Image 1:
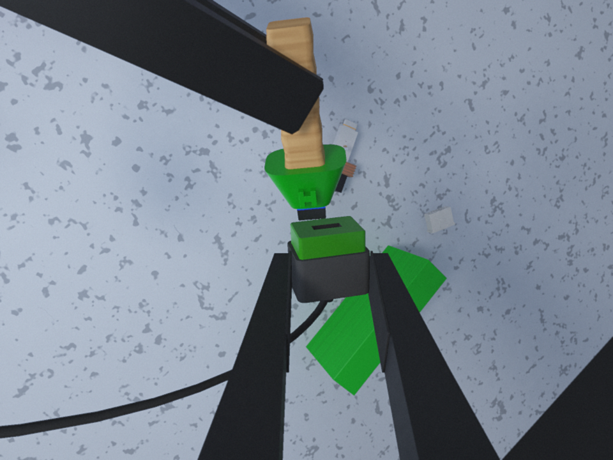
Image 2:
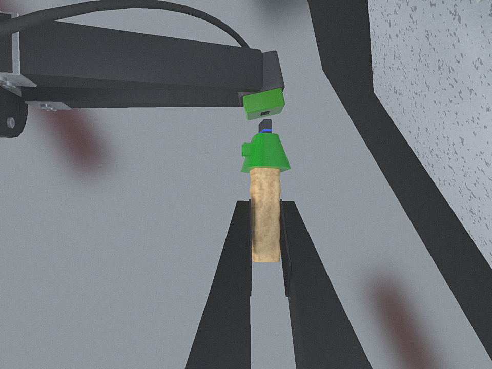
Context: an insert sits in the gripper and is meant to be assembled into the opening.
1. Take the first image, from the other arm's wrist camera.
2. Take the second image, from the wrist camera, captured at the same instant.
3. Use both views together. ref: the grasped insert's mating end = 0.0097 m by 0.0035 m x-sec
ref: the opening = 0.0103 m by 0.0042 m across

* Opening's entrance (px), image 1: (326, 226)
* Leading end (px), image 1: (312, 216)
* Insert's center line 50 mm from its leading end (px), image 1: (294, 72)
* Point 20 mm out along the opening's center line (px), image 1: (324, 171)
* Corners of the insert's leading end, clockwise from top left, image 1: (299, 215), (325, 213), (325, 218), (299, 220)
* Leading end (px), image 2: (265, 121)
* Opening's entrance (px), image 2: (265, 113)
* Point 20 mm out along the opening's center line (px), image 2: (274, 154)
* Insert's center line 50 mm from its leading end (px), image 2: (264, 230)
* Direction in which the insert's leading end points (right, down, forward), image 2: [0.01, -1.00, 0.08]
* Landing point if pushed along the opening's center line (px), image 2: (262, 112)
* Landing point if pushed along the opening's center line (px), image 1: (312, 229)
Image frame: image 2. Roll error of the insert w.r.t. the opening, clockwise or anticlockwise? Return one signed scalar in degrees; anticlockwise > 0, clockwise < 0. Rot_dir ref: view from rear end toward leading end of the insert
-14.2
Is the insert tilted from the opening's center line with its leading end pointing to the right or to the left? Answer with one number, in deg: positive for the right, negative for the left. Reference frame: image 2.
+12.3
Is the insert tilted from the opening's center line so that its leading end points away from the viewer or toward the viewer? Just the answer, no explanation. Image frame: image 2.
Away
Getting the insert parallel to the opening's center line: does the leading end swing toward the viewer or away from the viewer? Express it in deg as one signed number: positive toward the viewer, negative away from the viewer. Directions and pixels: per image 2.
+7.8
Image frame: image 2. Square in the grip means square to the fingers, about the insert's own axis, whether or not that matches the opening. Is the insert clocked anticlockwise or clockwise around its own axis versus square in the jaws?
Clockwise
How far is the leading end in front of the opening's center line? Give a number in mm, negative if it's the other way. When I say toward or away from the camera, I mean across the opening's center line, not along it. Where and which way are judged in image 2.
+5.4
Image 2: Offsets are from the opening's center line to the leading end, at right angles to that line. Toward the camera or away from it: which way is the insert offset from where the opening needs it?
Toward
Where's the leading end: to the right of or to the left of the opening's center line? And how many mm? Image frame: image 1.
Left, 4.9 mm
